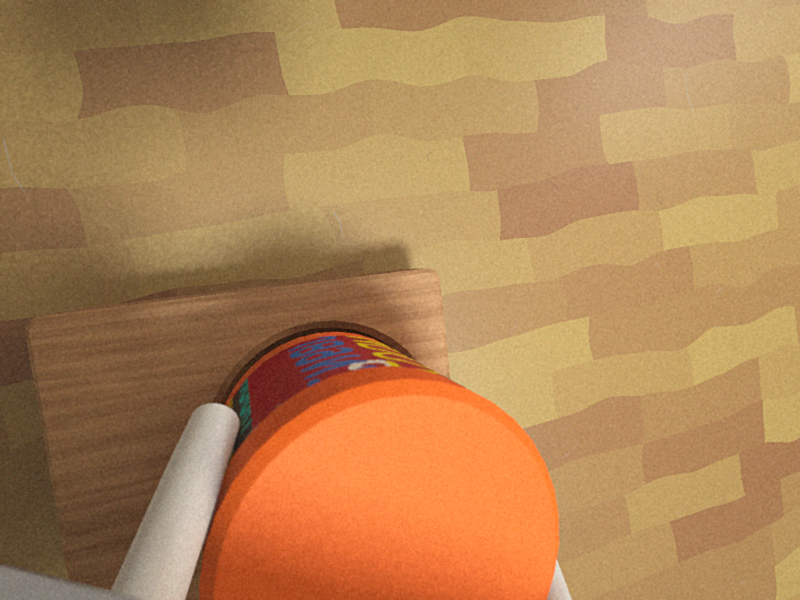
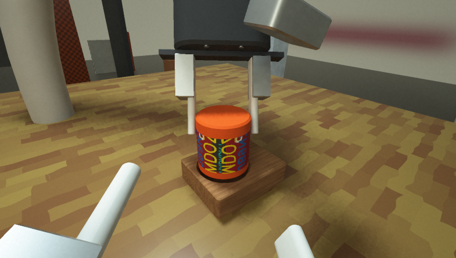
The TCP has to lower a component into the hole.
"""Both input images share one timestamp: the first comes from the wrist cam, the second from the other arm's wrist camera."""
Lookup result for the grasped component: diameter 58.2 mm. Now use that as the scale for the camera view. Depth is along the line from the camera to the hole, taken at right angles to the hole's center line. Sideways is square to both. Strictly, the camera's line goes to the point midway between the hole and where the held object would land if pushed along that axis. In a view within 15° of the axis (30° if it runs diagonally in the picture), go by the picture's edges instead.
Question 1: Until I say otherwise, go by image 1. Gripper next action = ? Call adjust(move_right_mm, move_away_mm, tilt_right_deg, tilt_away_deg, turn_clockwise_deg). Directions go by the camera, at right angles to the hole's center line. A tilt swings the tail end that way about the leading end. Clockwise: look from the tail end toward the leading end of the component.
adjust(-0.1, -0.1, -1, -1, 0)
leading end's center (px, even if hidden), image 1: (330, 438)
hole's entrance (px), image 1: (329, 437)
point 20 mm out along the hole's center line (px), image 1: (342, 463)
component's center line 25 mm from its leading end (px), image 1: (349, 474)
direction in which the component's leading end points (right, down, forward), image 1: [-0.30, -0.06, 0.95]
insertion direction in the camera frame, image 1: [-0.28, -0.05, 0.96]
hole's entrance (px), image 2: (223, 164)
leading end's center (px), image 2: (223, 163)
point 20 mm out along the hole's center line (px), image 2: (224, 150)
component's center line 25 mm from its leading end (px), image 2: (223, 145)
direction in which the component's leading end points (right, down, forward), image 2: [-0.01, 0.89, 0.46]
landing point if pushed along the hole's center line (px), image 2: (223, 164)
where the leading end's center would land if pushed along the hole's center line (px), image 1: (329, 438)
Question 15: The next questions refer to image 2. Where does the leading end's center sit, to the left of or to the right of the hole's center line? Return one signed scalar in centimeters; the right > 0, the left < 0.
0.0
